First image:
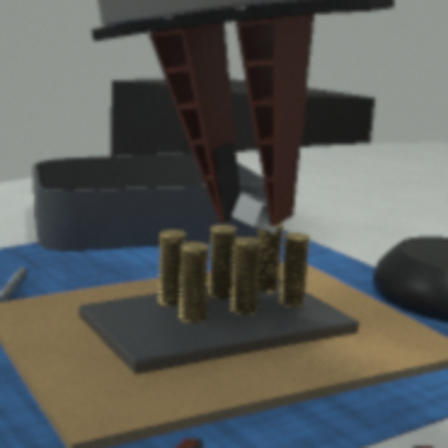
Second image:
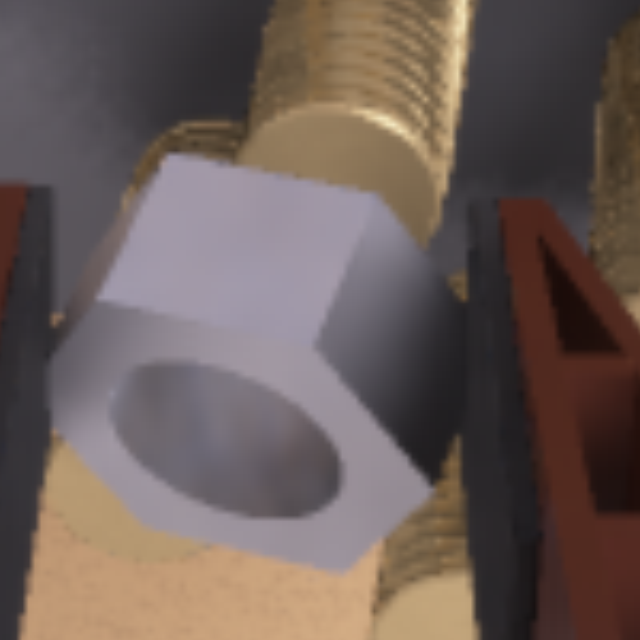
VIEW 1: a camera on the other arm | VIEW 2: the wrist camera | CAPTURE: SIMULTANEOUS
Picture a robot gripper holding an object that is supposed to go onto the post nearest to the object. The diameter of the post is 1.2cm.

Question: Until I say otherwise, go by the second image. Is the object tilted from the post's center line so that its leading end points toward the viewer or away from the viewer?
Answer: Toward

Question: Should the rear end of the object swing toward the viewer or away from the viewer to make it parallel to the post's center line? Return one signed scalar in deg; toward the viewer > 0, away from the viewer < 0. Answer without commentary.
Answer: 17

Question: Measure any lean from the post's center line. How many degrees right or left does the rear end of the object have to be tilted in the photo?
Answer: 9° right.

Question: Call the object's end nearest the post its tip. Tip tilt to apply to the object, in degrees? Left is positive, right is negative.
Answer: +9°

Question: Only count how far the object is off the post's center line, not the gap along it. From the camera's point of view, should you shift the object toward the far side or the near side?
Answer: The near side

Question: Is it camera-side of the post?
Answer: No.

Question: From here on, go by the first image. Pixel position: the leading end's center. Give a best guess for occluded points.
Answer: (253, 223)

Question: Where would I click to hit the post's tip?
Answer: (248, 240)

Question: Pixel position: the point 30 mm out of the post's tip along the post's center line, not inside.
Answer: (252, 171)

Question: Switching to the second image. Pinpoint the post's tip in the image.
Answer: (336, 195)

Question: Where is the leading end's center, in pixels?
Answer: (290, 290)

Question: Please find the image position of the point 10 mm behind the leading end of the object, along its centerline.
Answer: (225, 439)

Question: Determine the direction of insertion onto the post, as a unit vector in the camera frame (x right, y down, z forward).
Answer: [0.14, -0.56, 0.82]

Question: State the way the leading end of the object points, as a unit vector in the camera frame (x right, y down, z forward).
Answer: [0.33, -0.73, 0.60]

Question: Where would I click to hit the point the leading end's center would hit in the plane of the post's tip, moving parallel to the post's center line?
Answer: (308, 210)

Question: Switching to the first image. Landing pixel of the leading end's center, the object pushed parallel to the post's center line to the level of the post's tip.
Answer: (252, 240)
